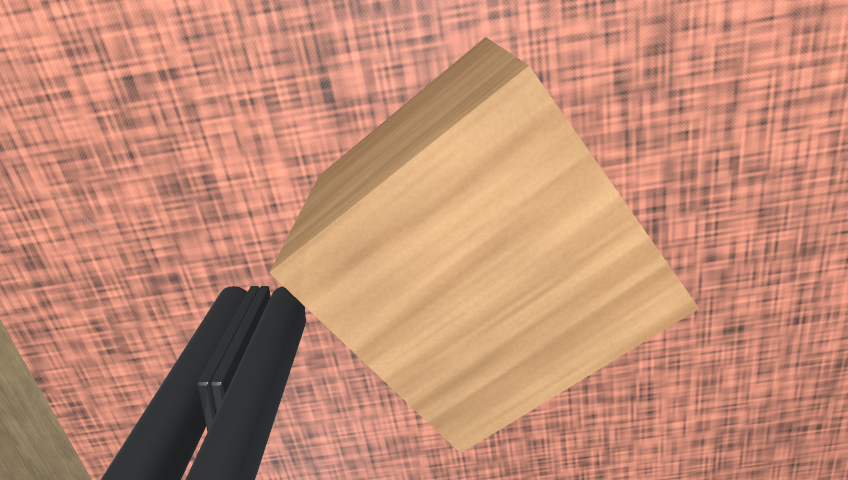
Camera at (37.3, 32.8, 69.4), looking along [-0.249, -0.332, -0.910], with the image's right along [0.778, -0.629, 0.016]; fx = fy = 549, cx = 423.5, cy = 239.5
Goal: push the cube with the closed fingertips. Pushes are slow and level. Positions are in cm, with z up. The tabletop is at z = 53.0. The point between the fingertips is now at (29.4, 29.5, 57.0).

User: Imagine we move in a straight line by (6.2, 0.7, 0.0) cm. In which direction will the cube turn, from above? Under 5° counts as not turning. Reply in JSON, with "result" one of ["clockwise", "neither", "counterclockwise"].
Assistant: {"result": "clockwise"}
